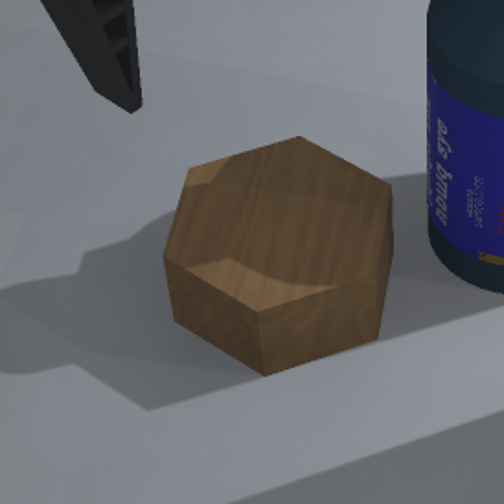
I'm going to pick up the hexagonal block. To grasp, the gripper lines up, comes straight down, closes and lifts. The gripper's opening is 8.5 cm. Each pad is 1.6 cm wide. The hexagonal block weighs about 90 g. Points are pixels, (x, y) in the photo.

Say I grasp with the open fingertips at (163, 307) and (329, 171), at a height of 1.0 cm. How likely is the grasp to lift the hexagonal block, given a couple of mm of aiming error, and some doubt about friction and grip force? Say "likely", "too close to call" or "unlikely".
likely
